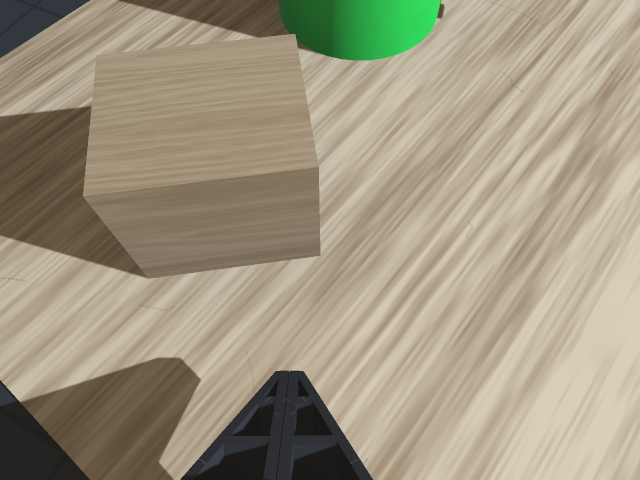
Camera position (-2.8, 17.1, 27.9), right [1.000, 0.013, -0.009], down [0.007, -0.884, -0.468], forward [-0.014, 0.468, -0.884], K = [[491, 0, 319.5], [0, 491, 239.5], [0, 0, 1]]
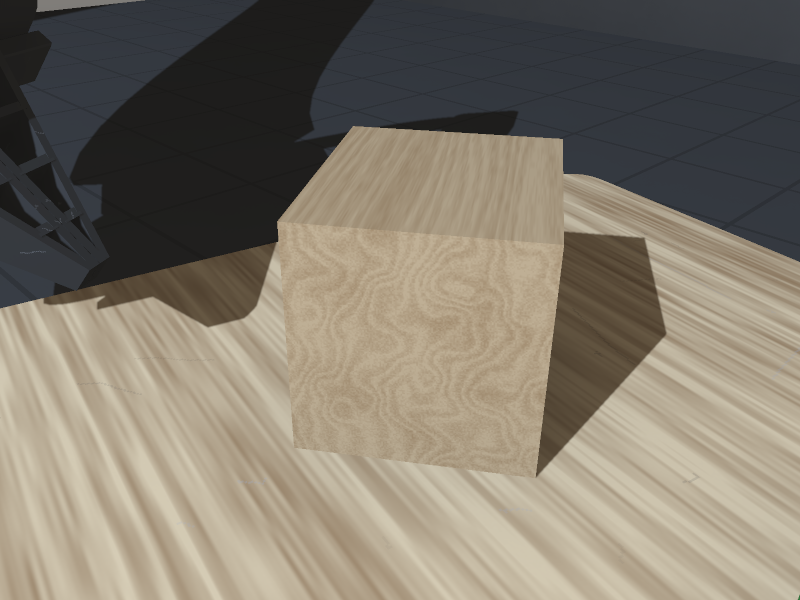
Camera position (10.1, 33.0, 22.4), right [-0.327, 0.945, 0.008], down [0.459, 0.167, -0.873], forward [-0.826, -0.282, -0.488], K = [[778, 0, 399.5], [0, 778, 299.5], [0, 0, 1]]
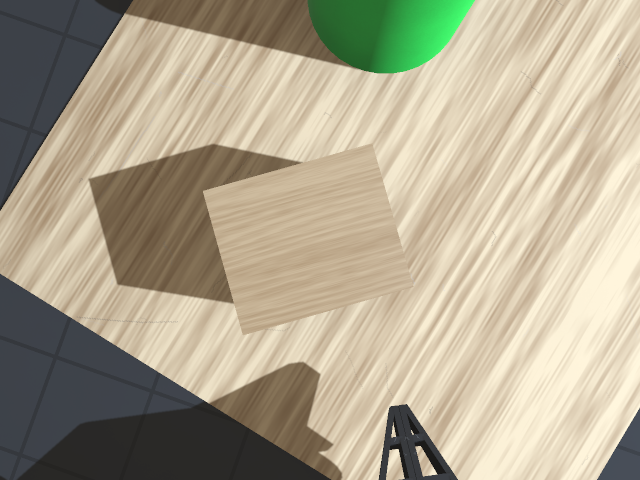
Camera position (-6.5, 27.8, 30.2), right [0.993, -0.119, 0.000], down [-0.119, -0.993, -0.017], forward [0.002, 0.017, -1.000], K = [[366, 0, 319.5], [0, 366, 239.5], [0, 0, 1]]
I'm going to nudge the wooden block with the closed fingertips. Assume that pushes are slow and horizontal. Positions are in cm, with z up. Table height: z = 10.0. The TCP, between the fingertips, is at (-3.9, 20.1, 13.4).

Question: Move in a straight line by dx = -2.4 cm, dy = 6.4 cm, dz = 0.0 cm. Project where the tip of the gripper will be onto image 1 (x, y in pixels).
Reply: (230, 197)

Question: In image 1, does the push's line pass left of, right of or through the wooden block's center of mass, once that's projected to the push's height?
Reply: Through it

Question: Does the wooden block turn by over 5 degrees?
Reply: No

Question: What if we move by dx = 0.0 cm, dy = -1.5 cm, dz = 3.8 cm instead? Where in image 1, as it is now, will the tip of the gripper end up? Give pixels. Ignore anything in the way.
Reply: (275, 416)

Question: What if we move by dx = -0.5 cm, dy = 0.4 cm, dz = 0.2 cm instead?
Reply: (273, 367)
